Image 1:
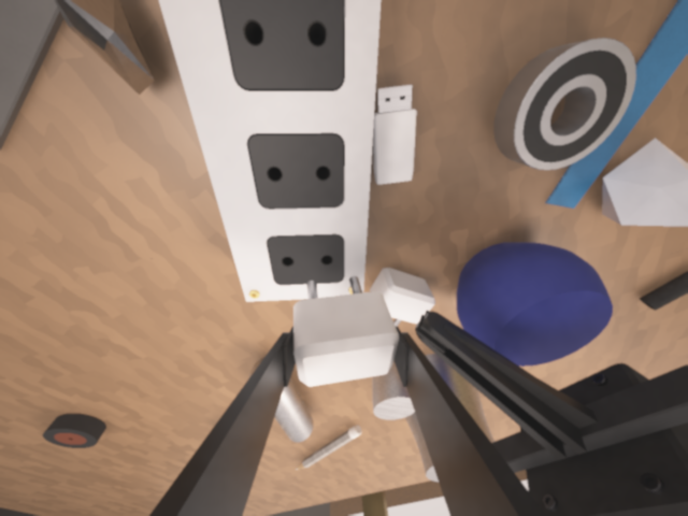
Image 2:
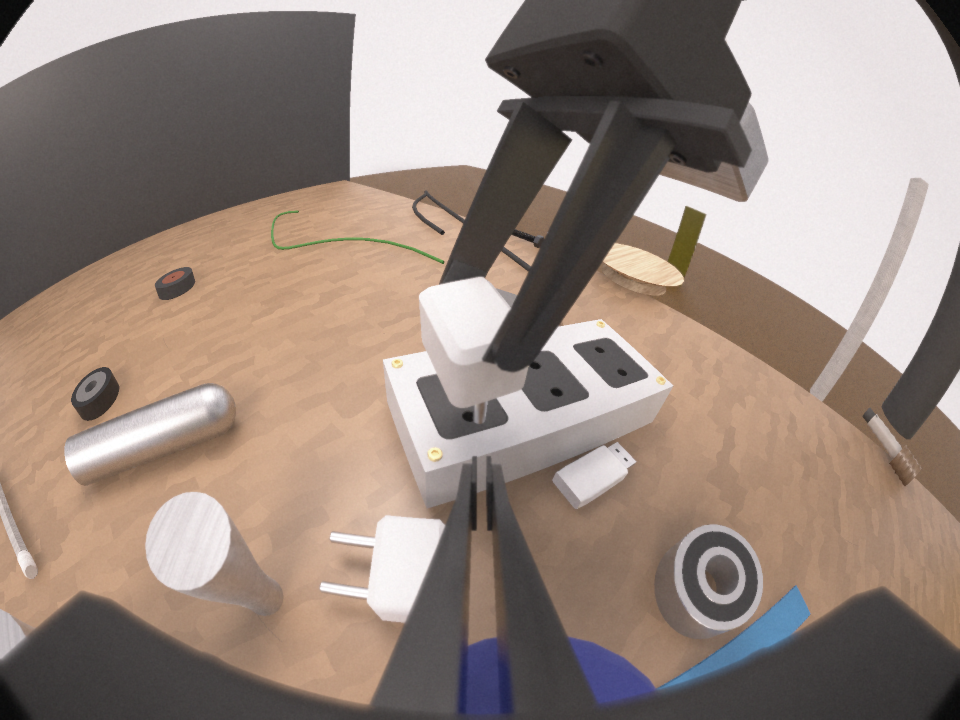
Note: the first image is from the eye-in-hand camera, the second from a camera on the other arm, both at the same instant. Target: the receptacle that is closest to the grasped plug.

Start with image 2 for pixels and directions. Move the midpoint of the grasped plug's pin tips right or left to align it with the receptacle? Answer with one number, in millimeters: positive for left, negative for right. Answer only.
3.0
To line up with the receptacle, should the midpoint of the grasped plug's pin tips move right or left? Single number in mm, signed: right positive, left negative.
-3.0
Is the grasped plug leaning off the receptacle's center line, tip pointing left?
no
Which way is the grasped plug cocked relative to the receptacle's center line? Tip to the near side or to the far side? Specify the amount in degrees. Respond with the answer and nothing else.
7 deg to the far side
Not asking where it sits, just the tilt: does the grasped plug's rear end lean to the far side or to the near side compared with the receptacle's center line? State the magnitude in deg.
7 deg to the near side
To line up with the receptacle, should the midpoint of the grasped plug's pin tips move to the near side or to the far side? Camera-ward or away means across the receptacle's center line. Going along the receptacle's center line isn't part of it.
far side
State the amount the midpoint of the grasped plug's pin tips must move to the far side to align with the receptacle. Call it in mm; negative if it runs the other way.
11.8
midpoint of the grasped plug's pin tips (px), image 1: (332, 280)
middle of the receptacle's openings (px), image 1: (307, 261)
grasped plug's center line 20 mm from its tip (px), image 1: (339, 316)
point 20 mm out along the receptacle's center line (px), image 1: (304, 288)
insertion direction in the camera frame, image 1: [-0.07, -0.55, 0.83]
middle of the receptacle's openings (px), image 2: (460, 399)
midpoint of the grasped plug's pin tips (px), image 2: (468, 398)
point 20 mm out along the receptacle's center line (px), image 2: (463, 361)
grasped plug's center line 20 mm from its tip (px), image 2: (470, 360)
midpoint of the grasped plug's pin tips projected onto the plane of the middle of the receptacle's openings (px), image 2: (465, 422)
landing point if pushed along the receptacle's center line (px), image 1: (332, 264)
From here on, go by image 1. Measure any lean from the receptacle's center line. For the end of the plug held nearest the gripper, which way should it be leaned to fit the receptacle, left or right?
left
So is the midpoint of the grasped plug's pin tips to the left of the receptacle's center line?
no
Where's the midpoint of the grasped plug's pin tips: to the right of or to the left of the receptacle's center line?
right
